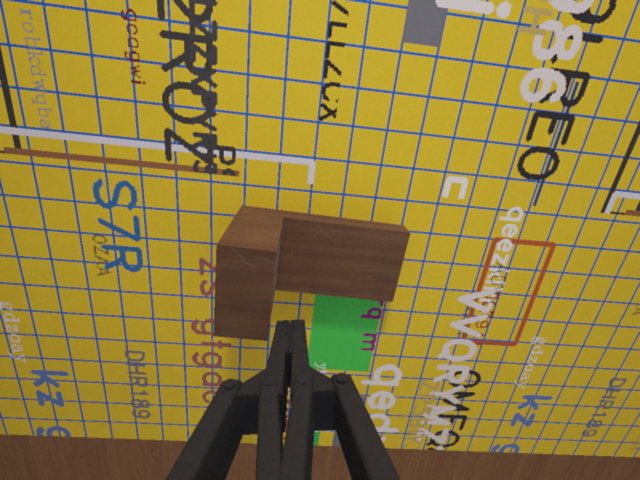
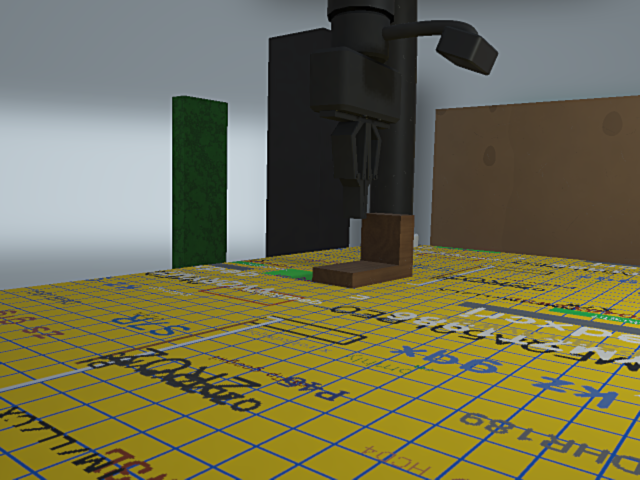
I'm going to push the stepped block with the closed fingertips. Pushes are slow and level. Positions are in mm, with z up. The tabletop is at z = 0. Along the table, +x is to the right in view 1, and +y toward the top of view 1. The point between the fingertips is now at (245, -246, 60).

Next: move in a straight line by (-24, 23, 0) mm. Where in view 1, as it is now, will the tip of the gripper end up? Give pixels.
(241, 299)

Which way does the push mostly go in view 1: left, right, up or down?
left

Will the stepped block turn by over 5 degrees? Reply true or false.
true

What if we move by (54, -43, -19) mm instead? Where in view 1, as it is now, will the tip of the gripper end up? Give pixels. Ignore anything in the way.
(381, 371)

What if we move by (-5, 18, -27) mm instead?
(284, 280)
